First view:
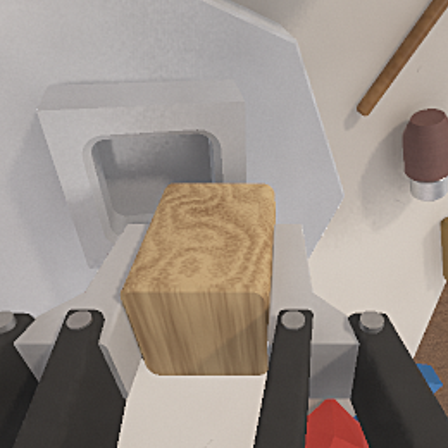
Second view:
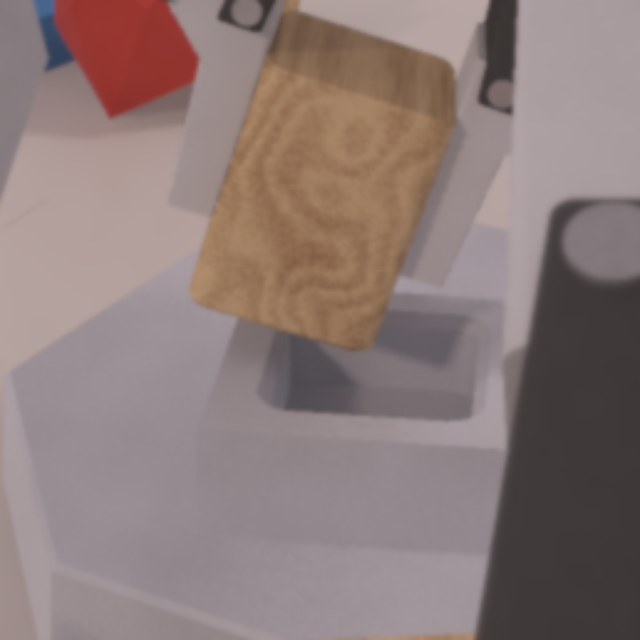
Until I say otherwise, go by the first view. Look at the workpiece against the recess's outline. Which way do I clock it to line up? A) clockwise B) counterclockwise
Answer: A
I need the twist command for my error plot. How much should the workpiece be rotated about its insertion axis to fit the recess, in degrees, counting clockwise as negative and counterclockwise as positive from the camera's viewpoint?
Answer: -3°
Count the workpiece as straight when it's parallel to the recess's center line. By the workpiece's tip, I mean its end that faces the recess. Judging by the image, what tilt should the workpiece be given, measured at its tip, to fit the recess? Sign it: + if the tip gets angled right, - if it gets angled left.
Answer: -16°
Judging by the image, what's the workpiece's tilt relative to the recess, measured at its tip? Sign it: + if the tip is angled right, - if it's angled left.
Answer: 16°
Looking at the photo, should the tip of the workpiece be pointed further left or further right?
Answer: It should be pointed further left.
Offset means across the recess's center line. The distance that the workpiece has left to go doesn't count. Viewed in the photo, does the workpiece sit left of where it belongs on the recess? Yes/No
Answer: No
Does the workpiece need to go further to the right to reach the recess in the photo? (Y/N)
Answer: N
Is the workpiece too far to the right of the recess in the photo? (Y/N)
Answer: Y
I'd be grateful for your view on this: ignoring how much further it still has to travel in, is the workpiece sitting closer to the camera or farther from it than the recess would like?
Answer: farther
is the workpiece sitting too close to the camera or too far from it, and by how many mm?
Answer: too far from the camera, 11 mm
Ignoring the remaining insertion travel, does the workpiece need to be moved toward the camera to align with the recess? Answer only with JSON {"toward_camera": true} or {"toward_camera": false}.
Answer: {"toward_camera": true}
